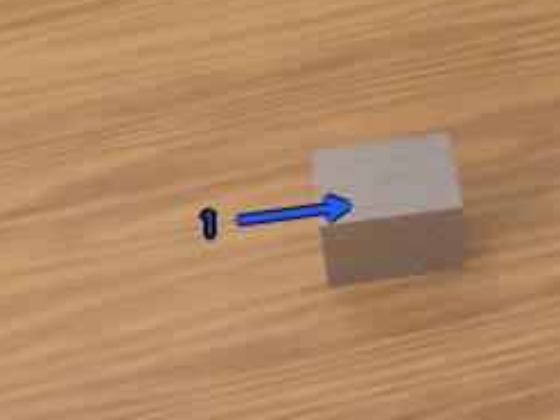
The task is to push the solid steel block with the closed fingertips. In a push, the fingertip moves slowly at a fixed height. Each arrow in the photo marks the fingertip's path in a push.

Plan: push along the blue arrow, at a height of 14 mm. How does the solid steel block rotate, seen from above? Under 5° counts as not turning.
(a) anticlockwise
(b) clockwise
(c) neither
c
